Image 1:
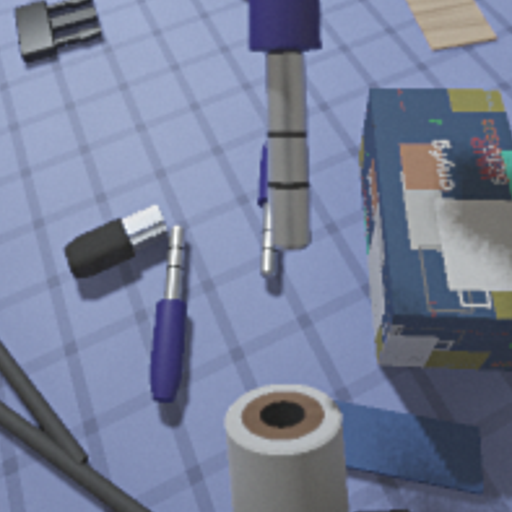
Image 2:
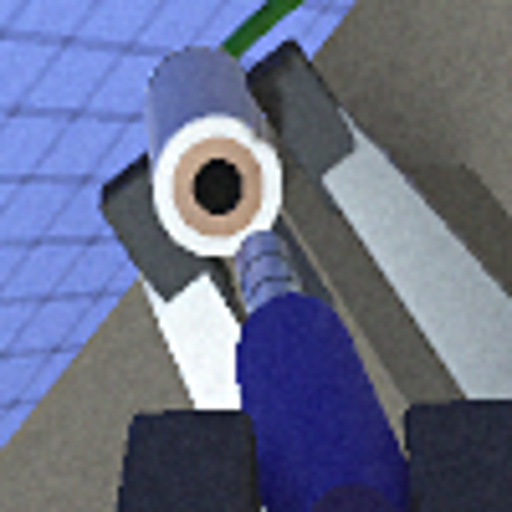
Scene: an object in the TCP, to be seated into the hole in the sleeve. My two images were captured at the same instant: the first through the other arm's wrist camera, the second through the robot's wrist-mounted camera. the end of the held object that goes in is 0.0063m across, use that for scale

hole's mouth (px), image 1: (282, 414)
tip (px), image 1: (290, 247)
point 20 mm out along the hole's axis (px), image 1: (271, 282)
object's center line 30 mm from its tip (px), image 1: (285, 49)
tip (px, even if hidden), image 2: (262, 259)
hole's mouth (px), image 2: (218, 186)
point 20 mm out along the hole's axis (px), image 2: (233, 255)
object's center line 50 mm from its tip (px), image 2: (328, 467)
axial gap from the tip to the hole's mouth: 25.1 mm
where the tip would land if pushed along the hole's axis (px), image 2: (238, 172)
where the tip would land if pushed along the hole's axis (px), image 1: (304, 414)
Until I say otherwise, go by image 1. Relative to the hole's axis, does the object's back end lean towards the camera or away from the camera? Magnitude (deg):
away, 7°
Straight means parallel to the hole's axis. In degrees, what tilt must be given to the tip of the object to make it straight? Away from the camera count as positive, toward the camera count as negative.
+7°
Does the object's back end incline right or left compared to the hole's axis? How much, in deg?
right, 3°
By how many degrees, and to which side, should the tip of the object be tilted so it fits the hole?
3° to the right
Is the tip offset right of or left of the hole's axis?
right
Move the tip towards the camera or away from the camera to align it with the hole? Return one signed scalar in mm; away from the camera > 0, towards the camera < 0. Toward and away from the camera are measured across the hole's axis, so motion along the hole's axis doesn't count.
0.2
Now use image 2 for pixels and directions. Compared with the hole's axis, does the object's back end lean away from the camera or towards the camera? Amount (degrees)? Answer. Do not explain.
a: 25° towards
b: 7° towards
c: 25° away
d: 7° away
b
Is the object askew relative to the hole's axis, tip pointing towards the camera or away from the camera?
away
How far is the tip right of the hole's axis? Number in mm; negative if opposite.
3.1
